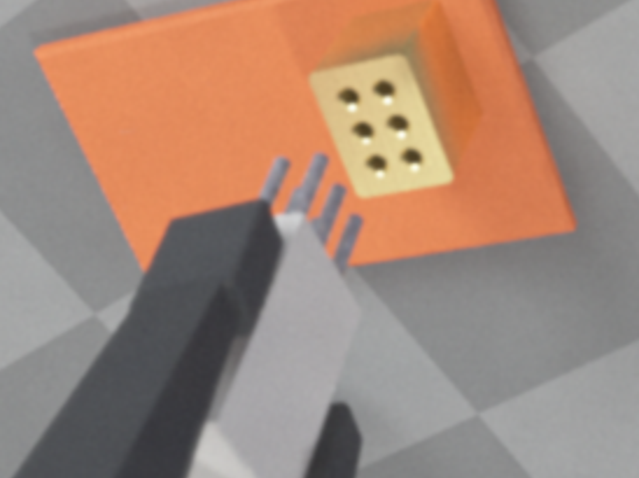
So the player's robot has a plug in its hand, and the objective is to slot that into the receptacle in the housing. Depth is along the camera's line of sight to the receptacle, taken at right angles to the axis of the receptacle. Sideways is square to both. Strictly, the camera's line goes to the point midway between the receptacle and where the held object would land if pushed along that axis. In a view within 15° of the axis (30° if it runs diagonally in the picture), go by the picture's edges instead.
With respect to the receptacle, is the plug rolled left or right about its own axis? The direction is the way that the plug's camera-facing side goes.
right
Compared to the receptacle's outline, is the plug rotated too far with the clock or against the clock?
with
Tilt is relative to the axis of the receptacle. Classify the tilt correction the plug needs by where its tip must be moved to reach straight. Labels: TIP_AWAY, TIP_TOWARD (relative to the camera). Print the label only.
TIP_AWAY
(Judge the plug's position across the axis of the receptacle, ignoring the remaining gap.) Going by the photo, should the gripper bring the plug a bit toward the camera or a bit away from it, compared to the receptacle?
A bit away from the camera, 2.1 mm.
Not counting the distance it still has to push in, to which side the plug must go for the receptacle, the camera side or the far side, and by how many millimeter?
To the far side, 2.1 mm.
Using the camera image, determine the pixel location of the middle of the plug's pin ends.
[320, 190]
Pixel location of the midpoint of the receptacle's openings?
[380, 128]
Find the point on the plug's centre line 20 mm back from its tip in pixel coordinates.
[264, 327]
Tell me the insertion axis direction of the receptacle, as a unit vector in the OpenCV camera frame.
[0.23, -0.44, 0.87]
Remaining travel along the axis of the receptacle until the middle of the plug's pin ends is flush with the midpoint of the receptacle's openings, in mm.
20.0 mm
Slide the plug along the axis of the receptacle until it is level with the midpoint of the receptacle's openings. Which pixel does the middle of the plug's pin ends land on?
[372, 107]
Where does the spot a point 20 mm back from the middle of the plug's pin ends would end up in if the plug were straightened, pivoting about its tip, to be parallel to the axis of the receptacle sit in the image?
[256, 293]
